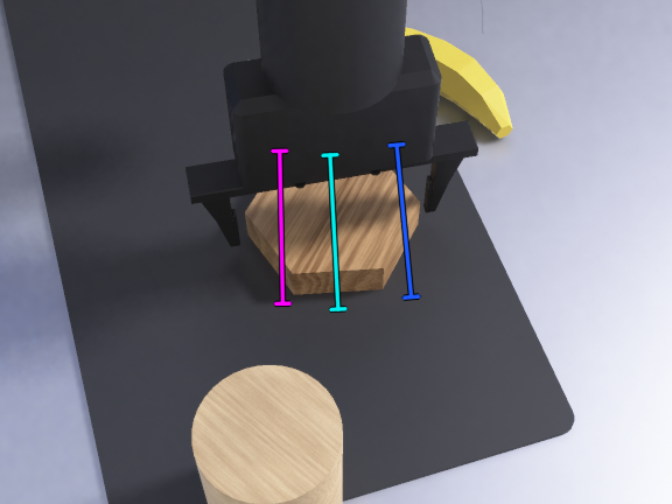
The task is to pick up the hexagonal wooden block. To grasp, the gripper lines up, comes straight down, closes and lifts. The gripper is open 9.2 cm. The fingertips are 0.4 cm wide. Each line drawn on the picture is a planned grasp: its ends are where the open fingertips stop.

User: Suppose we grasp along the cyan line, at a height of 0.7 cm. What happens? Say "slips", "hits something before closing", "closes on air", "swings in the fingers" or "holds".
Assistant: holds
